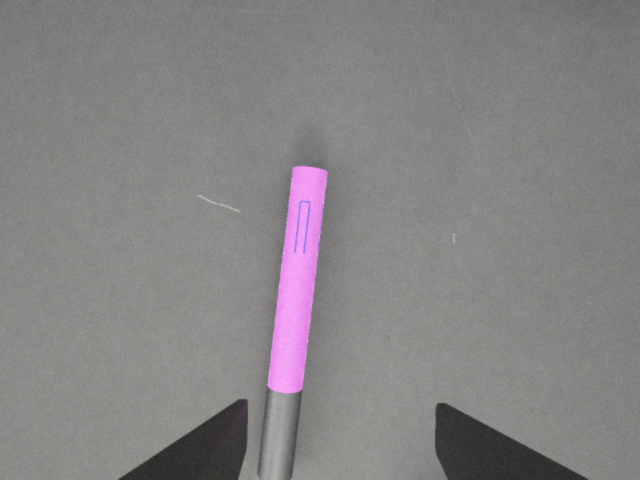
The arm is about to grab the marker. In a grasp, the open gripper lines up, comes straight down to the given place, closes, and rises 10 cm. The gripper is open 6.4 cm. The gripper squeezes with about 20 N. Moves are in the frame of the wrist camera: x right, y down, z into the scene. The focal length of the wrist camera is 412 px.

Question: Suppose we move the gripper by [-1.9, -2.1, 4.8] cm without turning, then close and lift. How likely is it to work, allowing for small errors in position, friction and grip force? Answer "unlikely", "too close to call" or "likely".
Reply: too close to call

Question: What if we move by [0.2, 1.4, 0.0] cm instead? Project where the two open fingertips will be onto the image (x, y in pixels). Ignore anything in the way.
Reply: [252, 463] and [439, 466]

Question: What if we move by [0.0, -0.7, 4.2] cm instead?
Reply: [264, 364] and [408, 367]

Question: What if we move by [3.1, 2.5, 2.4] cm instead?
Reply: [335, 460] and [496, 463]
